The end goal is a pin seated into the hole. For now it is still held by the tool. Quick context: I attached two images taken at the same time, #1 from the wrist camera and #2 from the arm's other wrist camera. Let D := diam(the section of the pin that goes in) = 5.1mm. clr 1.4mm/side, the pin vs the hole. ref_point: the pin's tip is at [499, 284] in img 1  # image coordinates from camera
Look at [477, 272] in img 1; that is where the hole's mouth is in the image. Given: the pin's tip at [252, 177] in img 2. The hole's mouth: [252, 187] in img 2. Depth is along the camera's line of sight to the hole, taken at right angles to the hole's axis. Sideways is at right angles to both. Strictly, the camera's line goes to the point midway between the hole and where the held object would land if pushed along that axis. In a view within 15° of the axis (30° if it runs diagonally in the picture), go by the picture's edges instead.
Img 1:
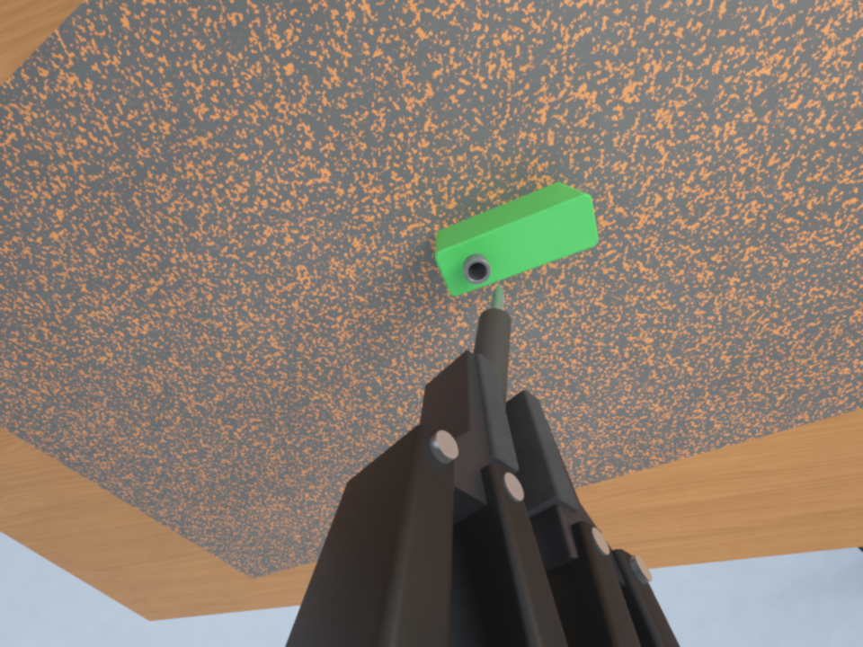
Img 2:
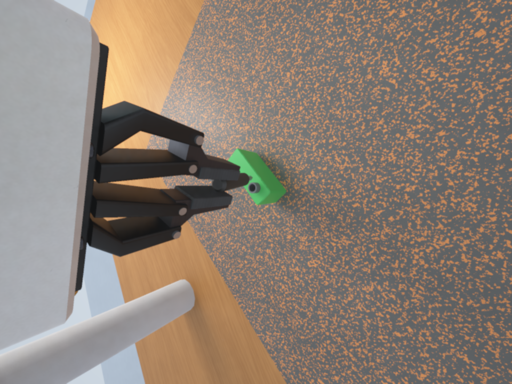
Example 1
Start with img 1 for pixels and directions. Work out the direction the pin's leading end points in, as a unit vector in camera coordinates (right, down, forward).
[0.21, -0.67, 0.72]
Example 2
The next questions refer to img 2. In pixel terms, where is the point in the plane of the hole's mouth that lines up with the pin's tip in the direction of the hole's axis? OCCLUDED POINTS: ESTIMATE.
[253, 177]
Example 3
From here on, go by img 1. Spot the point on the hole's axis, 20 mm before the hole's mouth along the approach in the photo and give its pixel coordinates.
[482, 292]
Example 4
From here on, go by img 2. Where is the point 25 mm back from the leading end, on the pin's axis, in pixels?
[242, 179]
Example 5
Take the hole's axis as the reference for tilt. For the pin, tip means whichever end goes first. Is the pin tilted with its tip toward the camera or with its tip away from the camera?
It's tilted 16° with its tip away from the camera.
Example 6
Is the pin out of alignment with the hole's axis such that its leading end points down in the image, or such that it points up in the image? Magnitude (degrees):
up, 6°
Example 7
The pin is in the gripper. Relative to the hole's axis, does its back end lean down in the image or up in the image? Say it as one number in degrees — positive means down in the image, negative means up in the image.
6
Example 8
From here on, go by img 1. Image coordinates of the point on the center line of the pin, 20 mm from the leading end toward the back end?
[495, 315]
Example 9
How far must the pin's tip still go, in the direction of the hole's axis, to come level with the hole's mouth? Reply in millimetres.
1.2 mm
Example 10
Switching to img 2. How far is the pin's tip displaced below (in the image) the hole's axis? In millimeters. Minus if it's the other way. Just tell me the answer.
-10.4
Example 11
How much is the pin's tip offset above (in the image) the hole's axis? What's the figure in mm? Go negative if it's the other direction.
10.4
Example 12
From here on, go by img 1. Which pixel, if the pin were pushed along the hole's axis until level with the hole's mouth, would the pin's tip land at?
[498, 282]
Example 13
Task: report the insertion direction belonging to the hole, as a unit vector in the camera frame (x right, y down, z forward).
[0.01, -0.50, 0.87]
